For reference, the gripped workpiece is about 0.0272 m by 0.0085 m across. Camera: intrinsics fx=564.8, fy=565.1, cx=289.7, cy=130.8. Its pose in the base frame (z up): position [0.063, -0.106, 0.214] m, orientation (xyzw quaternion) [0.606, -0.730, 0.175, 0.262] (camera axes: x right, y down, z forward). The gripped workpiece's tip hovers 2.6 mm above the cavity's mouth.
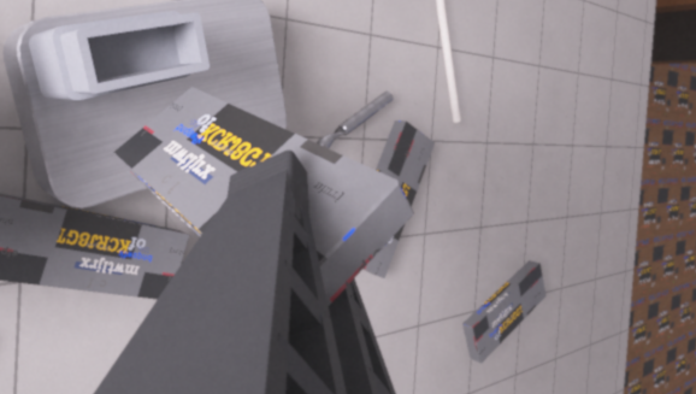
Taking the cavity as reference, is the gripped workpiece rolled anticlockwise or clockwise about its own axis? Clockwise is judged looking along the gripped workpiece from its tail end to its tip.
anticlockwise
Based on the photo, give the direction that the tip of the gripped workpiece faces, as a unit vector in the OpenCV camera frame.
[-0.56, -0.25, 0.79]
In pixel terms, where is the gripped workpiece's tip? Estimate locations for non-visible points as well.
x=162, y=129
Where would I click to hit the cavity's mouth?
x=147, y=50
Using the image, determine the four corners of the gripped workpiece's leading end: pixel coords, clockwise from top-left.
x=115, y=151, x=191, y=88, x=205, y=108, x=132, y=171
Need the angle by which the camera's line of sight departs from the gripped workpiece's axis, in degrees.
27°
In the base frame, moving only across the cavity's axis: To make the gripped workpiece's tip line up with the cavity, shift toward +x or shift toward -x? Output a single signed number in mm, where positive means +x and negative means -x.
+21.4
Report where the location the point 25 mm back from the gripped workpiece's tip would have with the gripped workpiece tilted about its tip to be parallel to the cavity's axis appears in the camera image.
x=205, y=135
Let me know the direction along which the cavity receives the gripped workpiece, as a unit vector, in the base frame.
[0.00, 0.00, -1.00]
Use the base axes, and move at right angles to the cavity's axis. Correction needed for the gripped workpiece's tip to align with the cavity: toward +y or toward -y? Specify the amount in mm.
-y, 0.9 mm
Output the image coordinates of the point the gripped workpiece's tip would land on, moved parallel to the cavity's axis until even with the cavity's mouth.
x=158, y=128
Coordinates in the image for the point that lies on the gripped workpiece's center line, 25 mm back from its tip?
x=202, y=156
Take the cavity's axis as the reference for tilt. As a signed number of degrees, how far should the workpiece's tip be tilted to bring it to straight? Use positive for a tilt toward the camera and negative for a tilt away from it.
+2°
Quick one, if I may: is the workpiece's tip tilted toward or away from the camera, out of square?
Away
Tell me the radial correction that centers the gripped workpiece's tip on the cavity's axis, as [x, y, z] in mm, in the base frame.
[21.4, -0.9, 0.0]
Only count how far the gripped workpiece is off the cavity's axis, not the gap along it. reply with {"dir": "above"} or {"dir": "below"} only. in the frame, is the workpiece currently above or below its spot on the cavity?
{"dir": "below"}
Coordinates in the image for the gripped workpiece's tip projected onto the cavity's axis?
x=151, y=50
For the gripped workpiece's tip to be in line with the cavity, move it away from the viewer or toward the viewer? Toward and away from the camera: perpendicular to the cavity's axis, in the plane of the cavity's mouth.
toward
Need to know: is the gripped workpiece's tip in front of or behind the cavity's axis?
behind
